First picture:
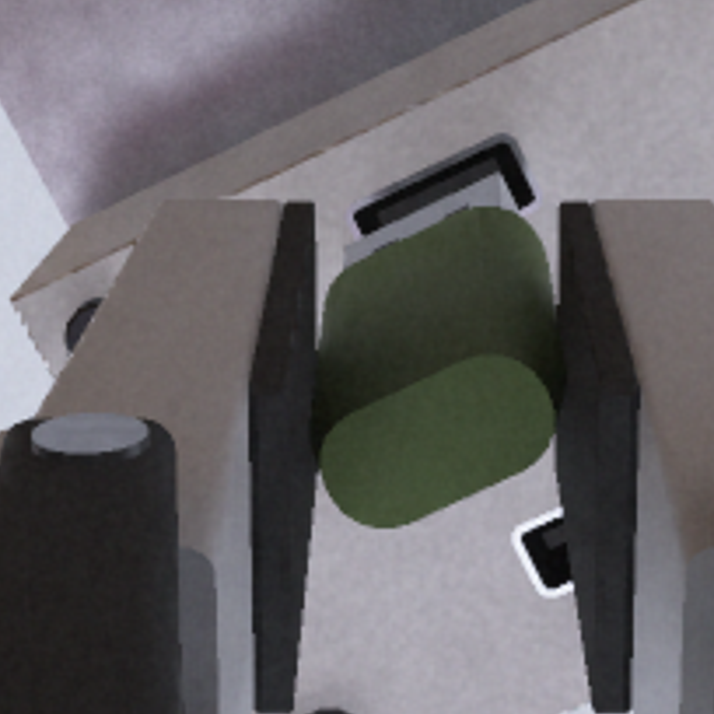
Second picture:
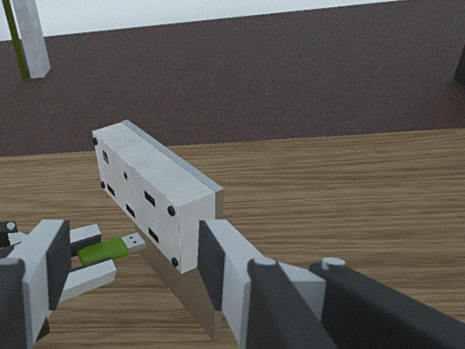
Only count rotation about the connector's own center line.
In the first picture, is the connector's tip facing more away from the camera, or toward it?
Away

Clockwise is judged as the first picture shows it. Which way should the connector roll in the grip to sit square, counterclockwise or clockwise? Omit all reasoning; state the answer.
Clockwise

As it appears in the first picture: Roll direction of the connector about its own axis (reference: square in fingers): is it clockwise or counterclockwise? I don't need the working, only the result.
Counterclockwise
